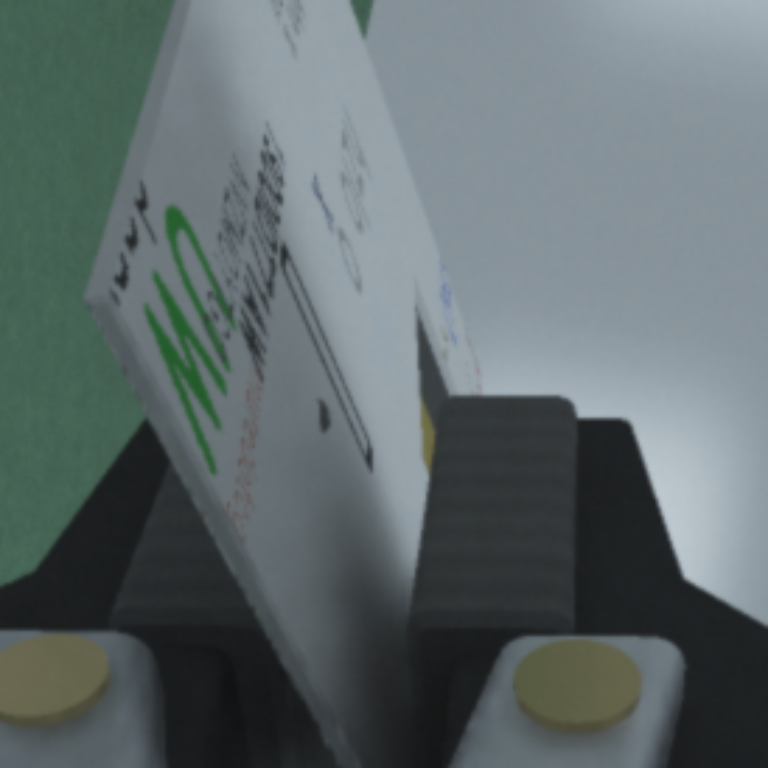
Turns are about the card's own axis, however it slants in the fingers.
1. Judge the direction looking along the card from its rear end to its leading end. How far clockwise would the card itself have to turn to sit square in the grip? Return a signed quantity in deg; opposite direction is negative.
15.4
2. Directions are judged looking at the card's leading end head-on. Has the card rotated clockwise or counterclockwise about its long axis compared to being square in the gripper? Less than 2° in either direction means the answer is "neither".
clockwise
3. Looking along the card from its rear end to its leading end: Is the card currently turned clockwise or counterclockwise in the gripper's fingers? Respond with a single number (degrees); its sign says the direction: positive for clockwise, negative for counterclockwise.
-15.4
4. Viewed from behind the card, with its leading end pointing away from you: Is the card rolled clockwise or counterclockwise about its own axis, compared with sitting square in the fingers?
counterclockwise
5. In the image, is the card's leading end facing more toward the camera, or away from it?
away
